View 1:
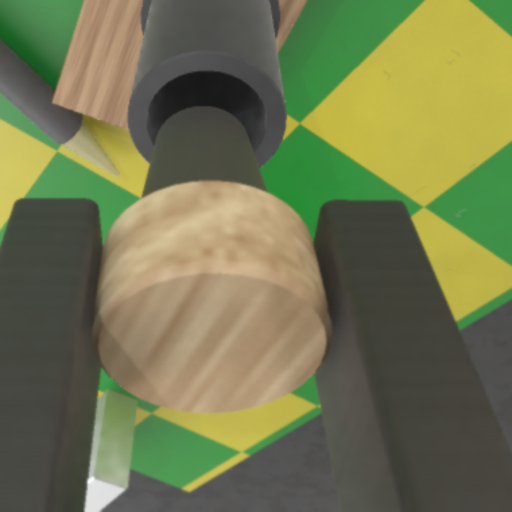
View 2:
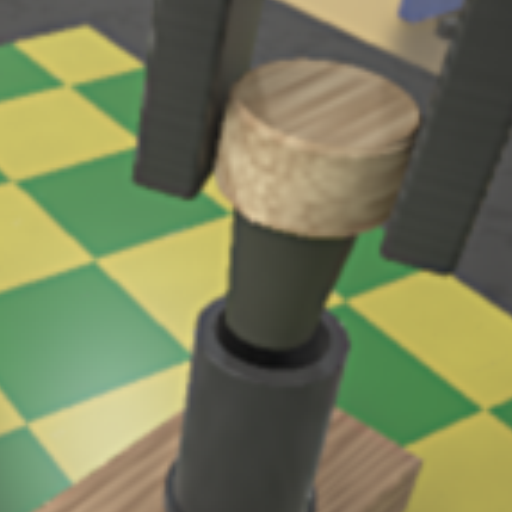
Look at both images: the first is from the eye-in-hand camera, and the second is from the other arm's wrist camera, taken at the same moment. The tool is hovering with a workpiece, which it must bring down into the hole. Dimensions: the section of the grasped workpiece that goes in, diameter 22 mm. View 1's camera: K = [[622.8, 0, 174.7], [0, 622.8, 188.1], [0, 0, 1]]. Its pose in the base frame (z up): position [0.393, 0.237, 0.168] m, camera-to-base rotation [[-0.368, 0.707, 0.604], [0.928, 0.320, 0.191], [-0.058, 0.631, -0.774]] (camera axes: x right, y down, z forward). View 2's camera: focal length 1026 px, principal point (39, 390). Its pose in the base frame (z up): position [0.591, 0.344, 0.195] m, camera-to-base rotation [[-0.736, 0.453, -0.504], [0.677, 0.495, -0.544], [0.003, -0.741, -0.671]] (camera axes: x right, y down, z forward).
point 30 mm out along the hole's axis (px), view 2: (298, 198)
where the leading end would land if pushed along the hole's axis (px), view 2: (266, 337)
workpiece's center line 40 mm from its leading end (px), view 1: (210, 319)
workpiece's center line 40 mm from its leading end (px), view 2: (319, 129)
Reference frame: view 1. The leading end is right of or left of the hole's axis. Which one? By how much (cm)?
left, 0.06 cm
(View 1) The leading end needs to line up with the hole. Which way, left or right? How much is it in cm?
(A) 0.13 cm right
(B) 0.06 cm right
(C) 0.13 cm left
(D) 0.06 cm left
B
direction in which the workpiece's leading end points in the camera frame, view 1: [0.01, -0.63, 0.78]
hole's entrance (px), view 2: (272, 332)
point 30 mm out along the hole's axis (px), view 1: (202, 234)
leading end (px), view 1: (201, 146)
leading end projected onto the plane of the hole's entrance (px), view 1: (202, 132)
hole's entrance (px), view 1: (206, 124)
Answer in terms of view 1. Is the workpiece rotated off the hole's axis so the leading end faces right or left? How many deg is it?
left, 3.0°
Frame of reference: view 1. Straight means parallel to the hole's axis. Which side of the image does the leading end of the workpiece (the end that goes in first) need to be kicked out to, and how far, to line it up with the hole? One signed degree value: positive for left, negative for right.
-3.0°
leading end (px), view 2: (269, 319)
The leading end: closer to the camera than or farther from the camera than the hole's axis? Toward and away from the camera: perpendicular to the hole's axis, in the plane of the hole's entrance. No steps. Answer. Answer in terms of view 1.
farther
